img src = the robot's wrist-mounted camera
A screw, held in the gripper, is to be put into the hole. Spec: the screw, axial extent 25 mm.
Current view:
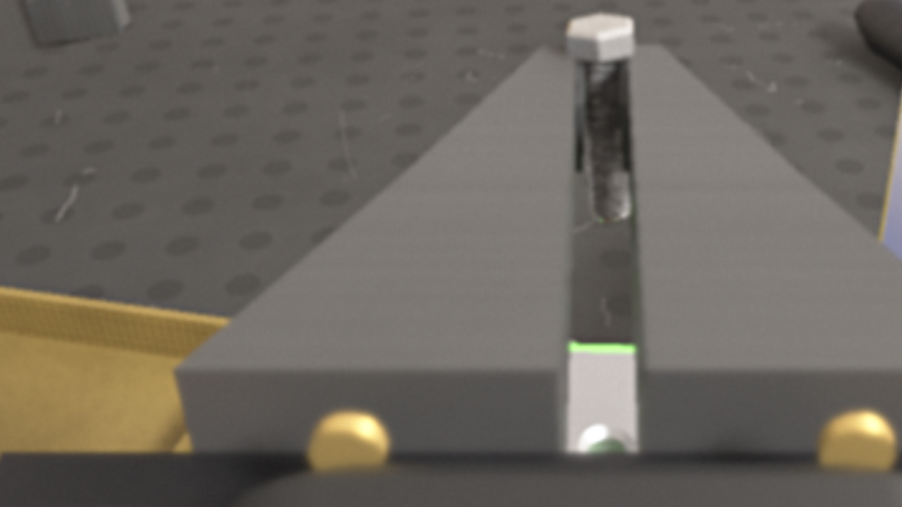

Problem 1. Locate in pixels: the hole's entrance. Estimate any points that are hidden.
(606, 447)
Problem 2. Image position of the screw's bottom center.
(609, 212)
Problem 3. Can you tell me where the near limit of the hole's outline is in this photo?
(606, 463)
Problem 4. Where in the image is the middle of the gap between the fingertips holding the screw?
(602, 75)
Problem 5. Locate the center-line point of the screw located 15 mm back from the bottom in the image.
(603, 102)
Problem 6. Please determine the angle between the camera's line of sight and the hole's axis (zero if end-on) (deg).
45
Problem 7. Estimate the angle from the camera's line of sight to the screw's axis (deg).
63
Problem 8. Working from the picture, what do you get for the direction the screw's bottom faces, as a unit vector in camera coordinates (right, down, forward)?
[0.05, 0.95, 0.30]
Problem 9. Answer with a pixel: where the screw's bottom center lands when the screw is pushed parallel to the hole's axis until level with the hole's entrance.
(608, 451)
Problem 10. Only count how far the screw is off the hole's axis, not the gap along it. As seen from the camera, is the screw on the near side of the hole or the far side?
near
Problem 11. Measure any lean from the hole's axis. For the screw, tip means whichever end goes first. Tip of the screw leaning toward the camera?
Yes
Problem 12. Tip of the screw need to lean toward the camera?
No
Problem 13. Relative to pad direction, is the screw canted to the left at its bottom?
no
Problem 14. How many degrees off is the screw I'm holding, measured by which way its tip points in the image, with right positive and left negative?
3°
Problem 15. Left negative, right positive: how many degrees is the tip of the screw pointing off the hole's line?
3°
